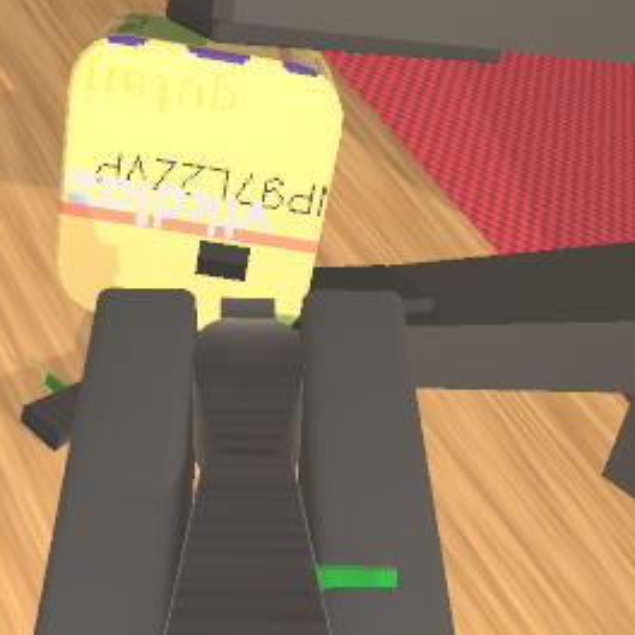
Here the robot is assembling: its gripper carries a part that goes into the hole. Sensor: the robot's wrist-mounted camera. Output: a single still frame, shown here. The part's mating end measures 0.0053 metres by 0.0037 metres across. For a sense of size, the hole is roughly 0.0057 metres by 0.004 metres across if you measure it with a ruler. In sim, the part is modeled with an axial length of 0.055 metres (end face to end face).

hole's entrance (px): (222, 261)
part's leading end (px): (247, 314)
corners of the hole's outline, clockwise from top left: (200, 239), (250, 247), (244, 281), (195, 273)
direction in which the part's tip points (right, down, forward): [0.02, -0.53, 0.85]
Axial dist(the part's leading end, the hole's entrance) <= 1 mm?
no
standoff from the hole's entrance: 14 mm
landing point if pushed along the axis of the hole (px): (248, 265)
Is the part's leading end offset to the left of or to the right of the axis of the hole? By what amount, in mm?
right, 3 mm
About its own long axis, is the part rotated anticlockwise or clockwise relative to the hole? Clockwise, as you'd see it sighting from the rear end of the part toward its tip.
anticlockwise
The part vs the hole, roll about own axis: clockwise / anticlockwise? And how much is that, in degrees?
anticlockwise, 9 degrees
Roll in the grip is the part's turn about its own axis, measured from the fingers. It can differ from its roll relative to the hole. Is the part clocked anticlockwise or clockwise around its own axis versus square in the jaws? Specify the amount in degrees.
0 degrees
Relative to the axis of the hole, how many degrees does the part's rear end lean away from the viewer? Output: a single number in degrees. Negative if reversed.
1
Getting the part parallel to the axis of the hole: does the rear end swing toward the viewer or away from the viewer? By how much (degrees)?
toward, 1 degree
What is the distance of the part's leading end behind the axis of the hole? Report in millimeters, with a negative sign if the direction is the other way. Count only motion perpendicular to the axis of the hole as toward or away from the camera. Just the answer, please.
0
